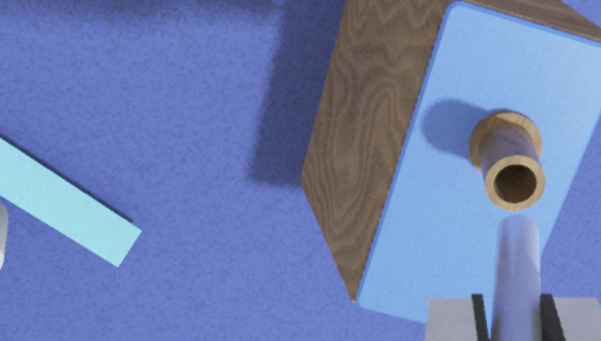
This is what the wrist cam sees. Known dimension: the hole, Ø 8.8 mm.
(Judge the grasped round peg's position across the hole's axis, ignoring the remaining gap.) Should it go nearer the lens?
Yes
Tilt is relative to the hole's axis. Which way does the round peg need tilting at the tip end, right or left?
Left
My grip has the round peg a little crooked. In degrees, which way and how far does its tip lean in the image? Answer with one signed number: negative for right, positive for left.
-7°
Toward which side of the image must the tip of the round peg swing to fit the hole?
Left
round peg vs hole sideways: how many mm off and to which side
2 mm, left
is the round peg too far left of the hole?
yes
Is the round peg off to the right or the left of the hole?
It's off to the left.
